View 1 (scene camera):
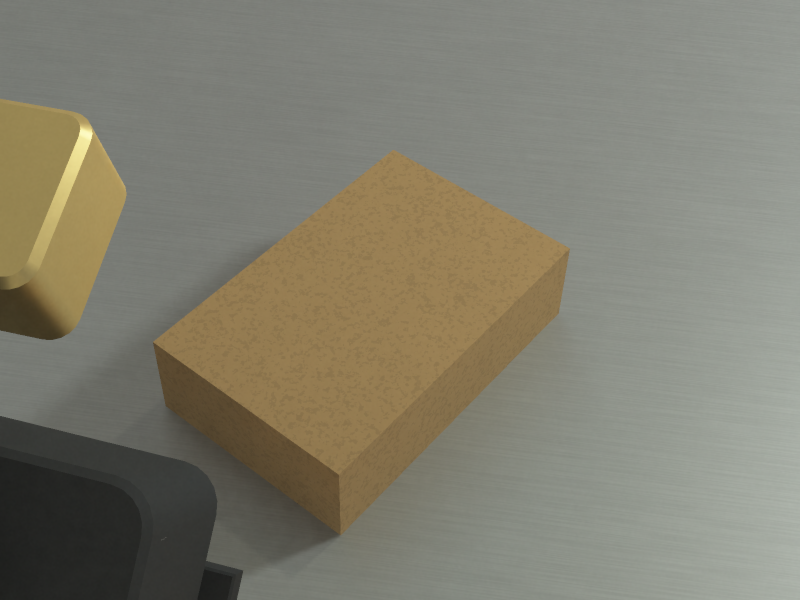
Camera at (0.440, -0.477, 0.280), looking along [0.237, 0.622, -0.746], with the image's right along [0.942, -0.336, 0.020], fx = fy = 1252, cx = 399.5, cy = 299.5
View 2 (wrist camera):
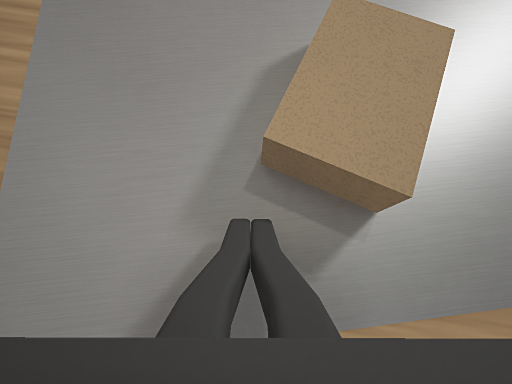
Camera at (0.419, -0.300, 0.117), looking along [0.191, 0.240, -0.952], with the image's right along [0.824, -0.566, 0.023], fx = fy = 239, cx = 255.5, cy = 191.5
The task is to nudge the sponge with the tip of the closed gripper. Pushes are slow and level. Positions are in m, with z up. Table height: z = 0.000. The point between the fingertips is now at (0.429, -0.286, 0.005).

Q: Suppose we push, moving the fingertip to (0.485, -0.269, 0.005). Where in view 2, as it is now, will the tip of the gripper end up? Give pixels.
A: (320, 143)

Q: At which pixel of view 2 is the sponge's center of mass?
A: (356, 97)

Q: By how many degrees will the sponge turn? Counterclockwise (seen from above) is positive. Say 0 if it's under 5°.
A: 0

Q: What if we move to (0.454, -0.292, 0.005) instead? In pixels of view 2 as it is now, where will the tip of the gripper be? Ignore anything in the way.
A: (301, 210)

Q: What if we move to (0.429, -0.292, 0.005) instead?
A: (258, 240)

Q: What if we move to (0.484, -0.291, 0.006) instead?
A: (347, 176)

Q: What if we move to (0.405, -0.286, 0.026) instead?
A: (195, 259)

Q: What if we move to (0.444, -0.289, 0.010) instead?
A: (280, 214)
